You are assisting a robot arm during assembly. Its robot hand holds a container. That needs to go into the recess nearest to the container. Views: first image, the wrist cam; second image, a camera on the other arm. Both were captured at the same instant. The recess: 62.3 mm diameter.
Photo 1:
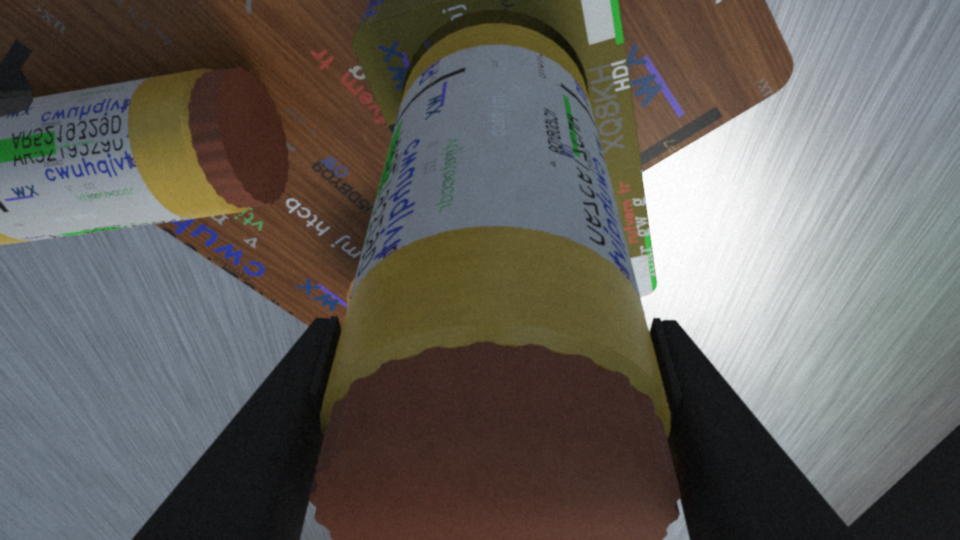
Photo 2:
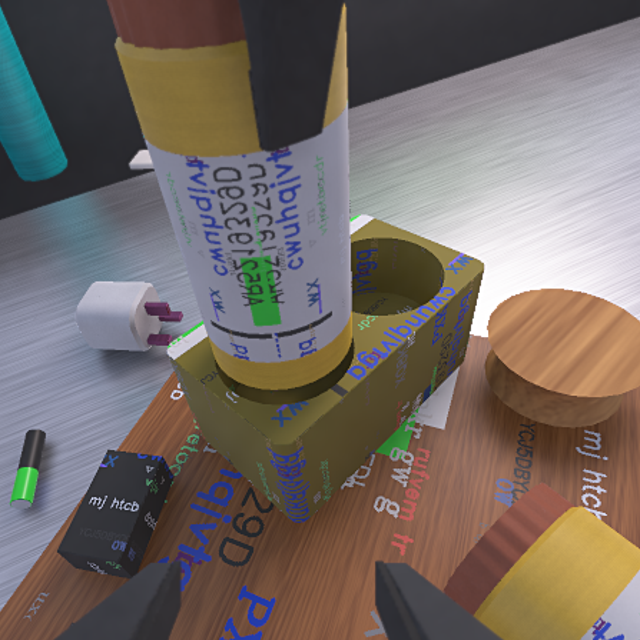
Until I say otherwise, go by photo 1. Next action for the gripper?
It's lined up and straight, so slide it straight in.
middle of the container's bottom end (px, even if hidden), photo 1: (495, 115)
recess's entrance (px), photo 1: (495, 106)
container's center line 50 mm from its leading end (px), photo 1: (494, 206)
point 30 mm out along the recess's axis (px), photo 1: (494, 153)
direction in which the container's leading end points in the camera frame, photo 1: [0.02, -0.68, 0.74]
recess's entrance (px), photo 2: (283, 348)
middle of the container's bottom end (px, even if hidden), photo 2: (282, 338)
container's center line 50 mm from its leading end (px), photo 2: (265, 241)
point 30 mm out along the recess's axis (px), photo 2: (275, 297)
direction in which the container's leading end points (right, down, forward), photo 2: [0.12, 0.69, 0.72]
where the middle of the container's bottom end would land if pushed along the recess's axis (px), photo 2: (283, 348)
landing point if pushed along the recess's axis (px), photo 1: (495, 106)
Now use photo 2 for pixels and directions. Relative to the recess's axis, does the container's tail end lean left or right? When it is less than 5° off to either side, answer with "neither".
neither
